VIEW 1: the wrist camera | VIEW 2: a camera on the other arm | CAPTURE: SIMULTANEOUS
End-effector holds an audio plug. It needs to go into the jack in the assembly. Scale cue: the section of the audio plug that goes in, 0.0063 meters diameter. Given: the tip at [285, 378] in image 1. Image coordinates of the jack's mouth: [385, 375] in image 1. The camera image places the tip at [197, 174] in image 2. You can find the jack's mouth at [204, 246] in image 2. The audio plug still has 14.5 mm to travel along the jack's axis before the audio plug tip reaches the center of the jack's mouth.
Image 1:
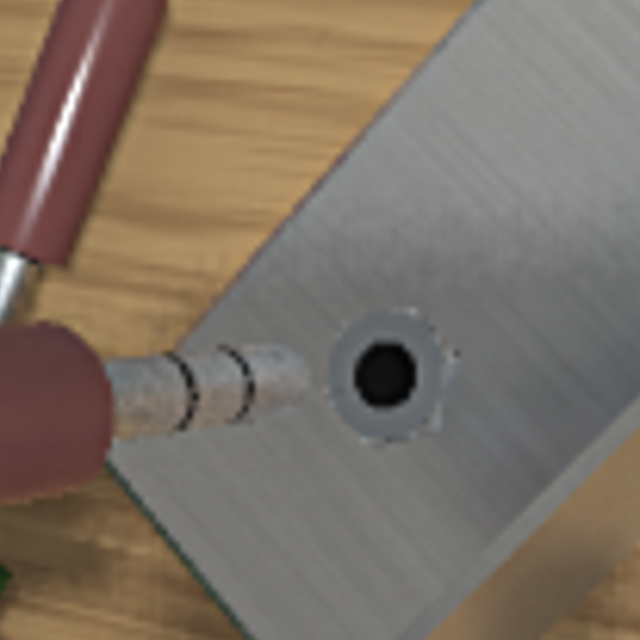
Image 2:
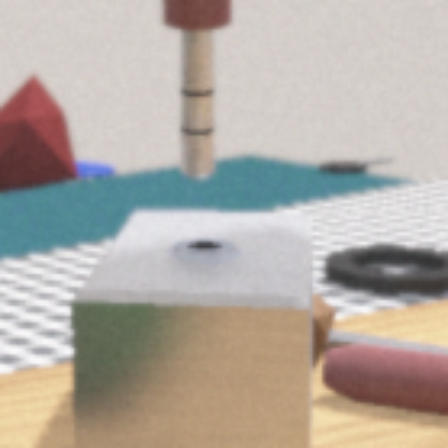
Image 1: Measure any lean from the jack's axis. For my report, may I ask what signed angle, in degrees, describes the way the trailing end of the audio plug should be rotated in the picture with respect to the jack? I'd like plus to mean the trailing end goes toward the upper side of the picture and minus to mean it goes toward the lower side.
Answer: +10°
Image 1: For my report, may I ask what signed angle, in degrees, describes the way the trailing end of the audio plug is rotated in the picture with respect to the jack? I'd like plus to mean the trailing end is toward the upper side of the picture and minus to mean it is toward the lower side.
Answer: -10°
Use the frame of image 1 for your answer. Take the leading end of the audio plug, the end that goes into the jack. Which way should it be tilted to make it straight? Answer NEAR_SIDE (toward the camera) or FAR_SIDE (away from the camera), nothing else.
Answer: FAR_SIDE
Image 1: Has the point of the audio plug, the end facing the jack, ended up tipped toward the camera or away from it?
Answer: Toward the camera
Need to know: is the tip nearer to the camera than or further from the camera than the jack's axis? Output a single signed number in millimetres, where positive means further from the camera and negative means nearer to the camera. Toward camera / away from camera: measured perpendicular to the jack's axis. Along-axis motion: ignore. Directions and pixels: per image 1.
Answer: 3
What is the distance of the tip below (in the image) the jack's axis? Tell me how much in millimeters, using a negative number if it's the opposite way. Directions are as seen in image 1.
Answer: 2
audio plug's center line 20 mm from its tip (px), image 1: [136, 397]
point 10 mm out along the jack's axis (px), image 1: [338, 365]
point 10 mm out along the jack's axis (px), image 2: [204, 195]
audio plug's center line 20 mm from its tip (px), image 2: [197, 73]
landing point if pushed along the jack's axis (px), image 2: [198, 249]
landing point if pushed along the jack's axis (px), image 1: [357, 391]
